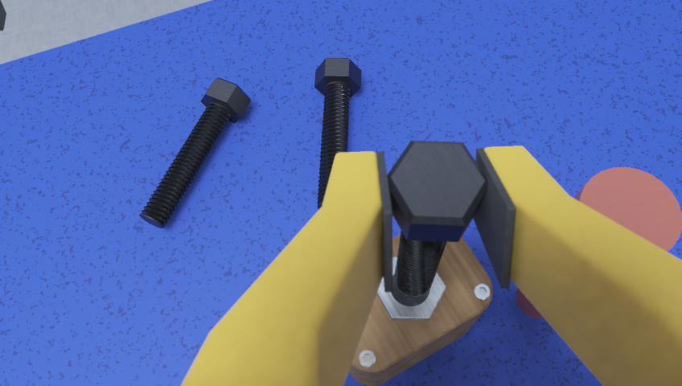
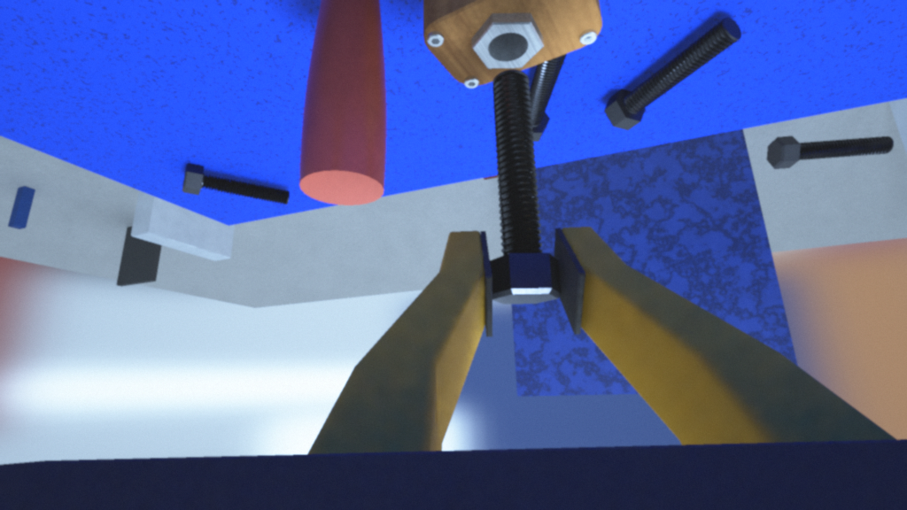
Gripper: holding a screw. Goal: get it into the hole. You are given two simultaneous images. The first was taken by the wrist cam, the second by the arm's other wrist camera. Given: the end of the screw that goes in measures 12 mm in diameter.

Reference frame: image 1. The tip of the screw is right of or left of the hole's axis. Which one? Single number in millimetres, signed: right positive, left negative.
0
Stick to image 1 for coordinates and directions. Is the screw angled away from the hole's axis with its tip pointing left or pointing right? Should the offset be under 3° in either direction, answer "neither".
neither
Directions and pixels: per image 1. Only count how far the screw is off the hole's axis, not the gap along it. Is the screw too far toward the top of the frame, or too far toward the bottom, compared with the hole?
Too far toward the bottom
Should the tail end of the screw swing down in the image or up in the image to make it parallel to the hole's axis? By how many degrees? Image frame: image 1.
Down, 1°
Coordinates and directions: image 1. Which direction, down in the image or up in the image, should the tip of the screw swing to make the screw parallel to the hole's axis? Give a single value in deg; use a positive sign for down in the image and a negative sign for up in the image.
-1
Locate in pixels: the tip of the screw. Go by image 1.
[413, 278]
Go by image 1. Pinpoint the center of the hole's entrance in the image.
[410, 286]
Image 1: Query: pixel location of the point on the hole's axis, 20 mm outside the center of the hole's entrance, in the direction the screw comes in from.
[414, 269]
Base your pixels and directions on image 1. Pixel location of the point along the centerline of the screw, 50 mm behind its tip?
[428, 218]
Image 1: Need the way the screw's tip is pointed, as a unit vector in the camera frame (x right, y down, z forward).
[0.04, 0.42, 0.91]
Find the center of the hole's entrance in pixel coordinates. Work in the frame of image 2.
[508, 47]
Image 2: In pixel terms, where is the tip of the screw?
[510, 80]
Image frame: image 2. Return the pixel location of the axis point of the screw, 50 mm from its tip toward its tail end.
[520, 227]
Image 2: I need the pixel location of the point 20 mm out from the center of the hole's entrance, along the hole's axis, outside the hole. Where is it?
[511, 99]
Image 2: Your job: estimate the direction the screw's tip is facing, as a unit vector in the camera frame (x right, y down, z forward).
[-0.03, -0.96, 0.26]
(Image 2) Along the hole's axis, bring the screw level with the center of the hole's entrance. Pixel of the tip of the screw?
[508, 45]
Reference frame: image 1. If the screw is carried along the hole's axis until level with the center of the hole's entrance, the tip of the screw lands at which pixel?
[410, 289]
